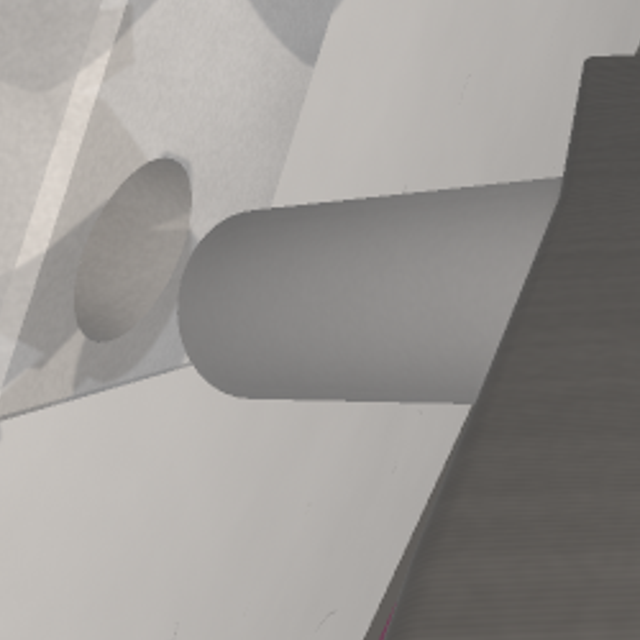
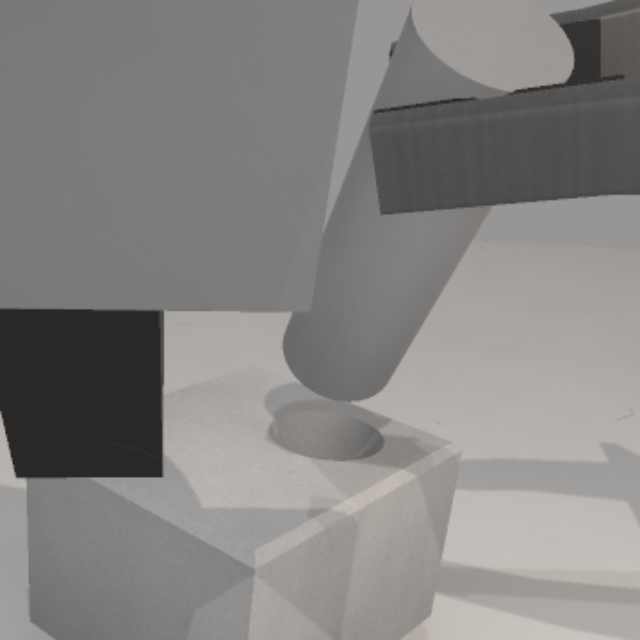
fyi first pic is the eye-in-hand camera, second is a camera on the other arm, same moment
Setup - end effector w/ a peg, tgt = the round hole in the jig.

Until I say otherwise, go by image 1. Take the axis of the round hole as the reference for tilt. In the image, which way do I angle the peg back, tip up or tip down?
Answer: Tip up

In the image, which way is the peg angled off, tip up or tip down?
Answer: Tip down

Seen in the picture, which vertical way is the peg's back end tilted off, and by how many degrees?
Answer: Up, 13°

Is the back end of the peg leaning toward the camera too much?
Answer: Yes

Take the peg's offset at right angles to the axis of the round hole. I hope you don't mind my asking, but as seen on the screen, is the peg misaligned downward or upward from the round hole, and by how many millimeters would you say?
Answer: Downward, 1.5 mm

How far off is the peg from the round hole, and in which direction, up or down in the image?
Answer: 1.5 mm down

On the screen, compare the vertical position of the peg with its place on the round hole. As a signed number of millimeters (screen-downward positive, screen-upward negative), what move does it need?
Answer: -1.5 mm

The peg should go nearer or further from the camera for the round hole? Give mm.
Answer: Nearer, 1.0 mm.

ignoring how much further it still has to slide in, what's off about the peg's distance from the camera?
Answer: it's too far
